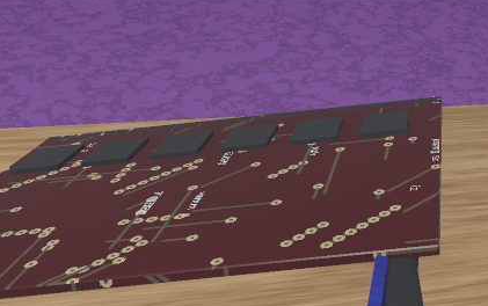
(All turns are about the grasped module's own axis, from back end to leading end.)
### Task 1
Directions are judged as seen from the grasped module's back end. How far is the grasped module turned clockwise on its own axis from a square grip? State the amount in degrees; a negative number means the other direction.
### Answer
-12
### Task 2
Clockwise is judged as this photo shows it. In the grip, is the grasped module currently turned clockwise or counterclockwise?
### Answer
counterclockwise
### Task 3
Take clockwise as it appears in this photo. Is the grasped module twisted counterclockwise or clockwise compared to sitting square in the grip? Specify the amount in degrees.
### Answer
counterclockwise, 12°
